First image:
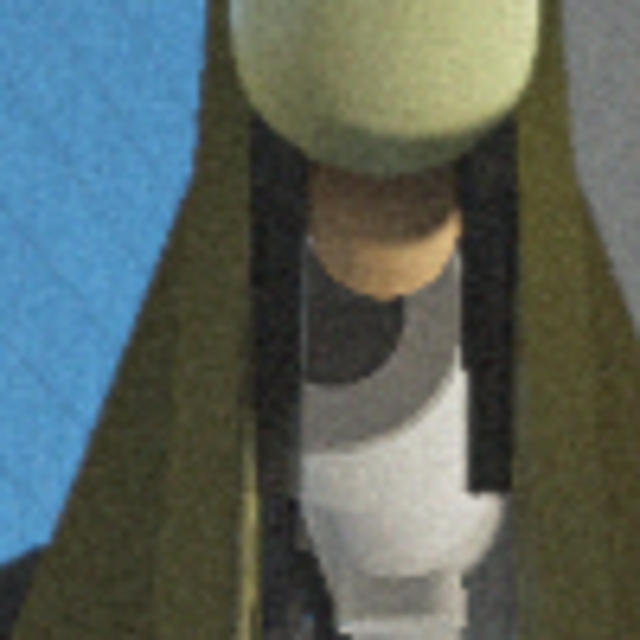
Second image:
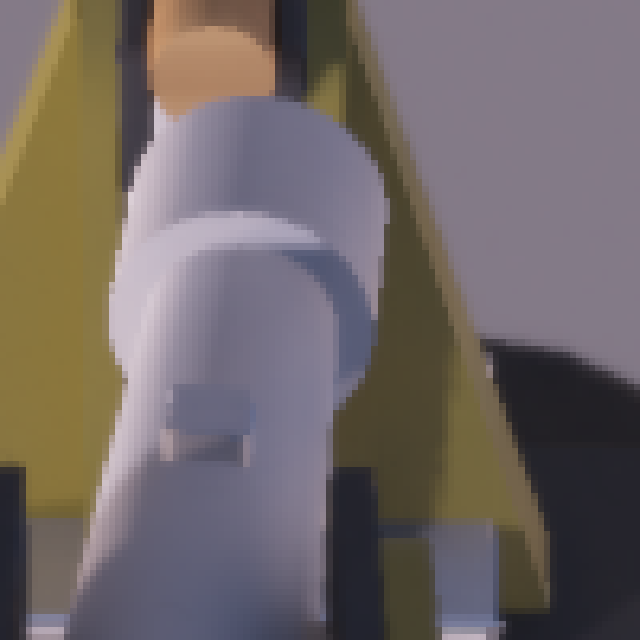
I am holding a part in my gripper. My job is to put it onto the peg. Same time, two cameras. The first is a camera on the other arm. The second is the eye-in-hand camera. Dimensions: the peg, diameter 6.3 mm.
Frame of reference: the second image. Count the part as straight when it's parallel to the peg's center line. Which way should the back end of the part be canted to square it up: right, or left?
It should be canted right.
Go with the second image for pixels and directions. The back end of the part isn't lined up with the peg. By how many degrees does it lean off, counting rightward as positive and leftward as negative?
-6°
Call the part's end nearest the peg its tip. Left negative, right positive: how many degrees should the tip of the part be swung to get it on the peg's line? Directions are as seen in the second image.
-6°
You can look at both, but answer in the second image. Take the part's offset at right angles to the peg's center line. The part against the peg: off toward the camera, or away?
away
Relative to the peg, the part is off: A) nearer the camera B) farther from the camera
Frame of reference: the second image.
B
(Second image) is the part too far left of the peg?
no
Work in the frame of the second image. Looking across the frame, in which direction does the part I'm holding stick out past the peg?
To the right.
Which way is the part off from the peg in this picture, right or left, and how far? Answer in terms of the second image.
Right, 2.3 mm
